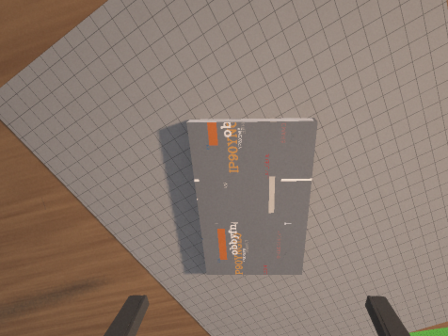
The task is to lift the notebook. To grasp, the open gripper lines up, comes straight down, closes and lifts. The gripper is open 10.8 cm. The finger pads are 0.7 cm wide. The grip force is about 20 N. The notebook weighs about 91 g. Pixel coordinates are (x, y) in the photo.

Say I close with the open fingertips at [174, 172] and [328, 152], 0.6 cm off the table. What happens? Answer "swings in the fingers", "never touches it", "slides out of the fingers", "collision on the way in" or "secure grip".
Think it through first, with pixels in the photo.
Way in: clear.
The fingers overlap it by 0.5 cm from their tips.
Width at the pads: 8.2 cm
Once gripped, the pads press on it about 5° from head-on.
Weight: about 91 g
Center of mass: [253, 207], 3.6 cm horizontally from the middle of where it's gripped
The pads can hold that.
Answer: secure grip
